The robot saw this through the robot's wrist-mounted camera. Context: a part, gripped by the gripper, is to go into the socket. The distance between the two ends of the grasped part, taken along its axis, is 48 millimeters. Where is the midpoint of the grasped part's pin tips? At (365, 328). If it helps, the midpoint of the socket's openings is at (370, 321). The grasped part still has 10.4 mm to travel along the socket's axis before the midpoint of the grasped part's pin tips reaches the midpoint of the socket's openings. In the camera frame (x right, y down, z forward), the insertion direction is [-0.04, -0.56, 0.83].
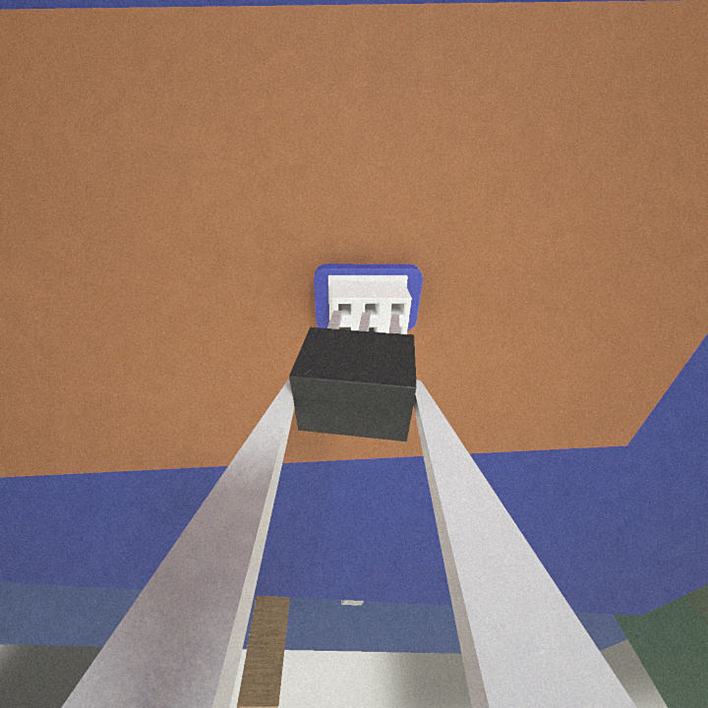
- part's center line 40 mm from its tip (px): (354, 394)
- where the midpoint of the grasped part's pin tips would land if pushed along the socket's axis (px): (364, 316)
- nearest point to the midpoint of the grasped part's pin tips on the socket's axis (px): (372, 333)
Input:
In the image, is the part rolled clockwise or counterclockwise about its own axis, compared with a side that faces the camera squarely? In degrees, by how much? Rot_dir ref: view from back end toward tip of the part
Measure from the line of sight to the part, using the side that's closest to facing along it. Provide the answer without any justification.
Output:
counterclockwise, 7°
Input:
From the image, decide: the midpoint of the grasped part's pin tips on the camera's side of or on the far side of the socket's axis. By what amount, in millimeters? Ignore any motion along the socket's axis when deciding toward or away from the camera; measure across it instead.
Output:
camera's side, 3.2 mm
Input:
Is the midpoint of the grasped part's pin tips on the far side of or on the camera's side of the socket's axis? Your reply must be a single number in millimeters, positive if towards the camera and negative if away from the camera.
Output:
3.2
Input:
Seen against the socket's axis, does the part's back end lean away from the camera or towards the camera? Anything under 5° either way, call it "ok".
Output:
ok
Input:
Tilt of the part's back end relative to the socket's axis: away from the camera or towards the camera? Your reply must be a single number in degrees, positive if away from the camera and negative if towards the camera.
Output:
2
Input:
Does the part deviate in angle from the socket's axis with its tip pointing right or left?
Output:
right
